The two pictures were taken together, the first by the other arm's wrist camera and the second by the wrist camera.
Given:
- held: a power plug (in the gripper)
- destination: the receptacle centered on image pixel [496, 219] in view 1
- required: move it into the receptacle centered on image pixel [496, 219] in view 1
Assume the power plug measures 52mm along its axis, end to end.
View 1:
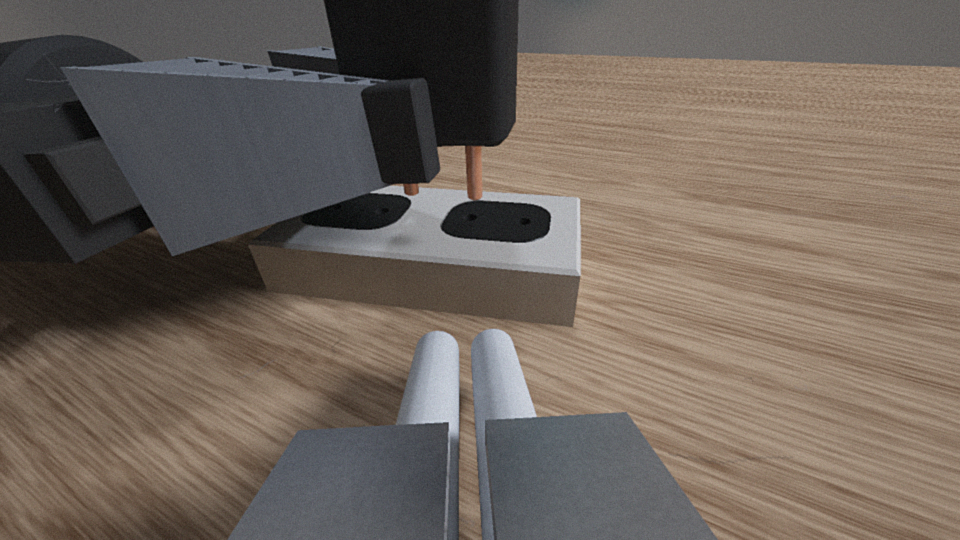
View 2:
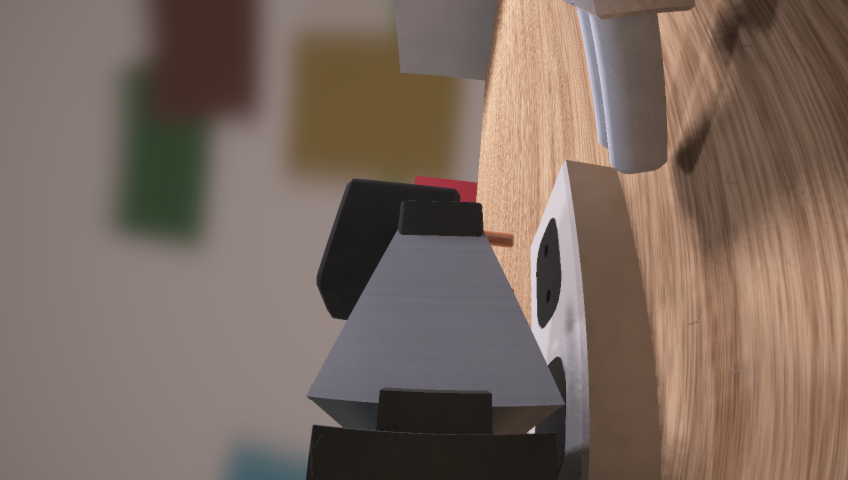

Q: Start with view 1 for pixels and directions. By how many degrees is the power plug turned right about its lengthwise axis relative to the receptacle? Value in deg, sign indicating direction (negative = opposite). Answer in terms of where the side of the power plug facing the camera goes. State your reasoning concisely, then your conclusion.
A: Across its leading end, its midline runs from (405, 193) to (482, 198)
Matched to the receptacle, that would run from (405, 193) to (482, 198)
So it's rolled about 0°
Answer: 0
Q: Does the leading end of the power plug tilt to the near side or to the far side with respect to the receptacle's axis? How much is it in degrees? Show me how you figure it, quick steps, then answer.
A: If it were straight, the power plug would be seen about 67° from end-on
It's seen about 67° from end-on
Its rear end leans 67 - 67 = 0°
Answer: 0 degrees
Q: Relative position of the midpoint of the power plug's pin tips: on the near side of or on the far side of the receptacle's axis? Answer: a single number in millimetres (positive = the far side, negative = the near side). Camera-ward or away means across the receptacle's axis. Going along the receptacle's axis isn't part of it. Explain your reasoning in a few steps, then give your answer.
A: View 1: leading end at (443, 195), receptacle at (496, 219)
View 2: leading end at (513, 266), receptacle at (547, 273)
Let g be the gap along the axis, d the offset away from view 1's camera, and s the offset to the right in view 1
s ≈ -16.6 mm
In view 1 it looks 6.9 mm out along the axis: 0.89 g + 0.45 d + 0.03 s = 6.9
In view 2 it looks -0.7 mm across the axis (down is positive): 0.73 d - 0.68 s = -0.7
Solving: g = 16.6 mm, d = -16.4 mm
Answer: -16.4
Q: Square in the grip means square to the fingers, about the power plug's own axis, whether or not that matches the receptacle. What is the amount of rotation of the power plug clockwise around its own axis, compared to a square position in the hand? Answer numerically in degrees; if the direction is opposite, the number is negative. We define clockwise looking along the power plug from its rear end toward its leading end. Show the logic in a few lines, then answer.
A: Across its leading end, its midline runs from (405, 193) to (482, 198)
Square in the fingers, that would run from (405, 193) to (482, 198)
So it's rolled about 0°
Answer: 0
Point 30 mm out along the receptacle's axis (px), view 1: (496, 131)
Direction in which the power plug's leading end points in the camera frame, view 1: [0.01, 0.82, 0.57]
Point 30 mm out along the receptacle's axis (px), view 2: (464, 263)
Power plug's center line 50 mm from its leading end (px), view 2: (345, 246)
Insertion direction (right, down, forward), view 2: [0.99, 0.12, -0.06]
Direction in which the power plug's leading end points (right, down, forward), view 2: [0.99, 0.12, -0.06]
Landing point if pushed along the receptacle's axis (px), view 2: (566, 272)
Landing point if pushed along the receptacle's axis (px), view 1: (447, 245)
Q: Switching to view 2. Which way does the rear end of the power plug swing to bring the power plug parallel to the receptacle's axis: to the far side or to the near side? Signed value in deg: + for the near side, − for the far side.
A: 0
